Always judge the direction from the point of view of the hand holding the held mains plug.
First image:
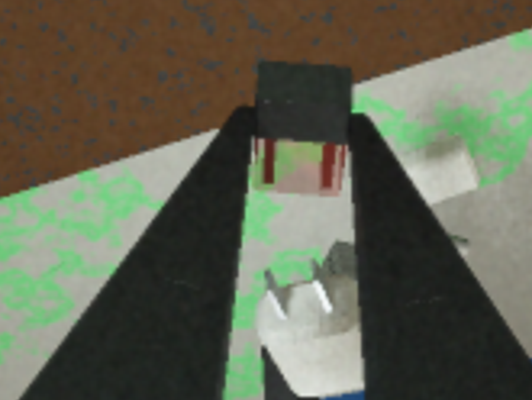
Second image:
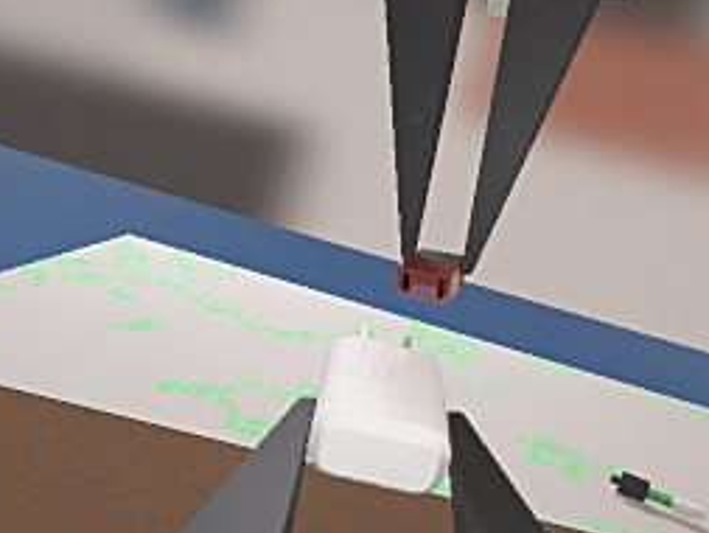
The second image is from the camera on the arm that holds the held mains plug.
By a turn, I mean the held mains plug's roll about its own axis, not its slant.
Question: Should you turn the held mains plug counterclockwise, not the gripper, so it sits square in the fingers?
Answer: yes
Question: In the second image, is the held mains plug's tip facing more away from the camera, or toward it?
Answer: away
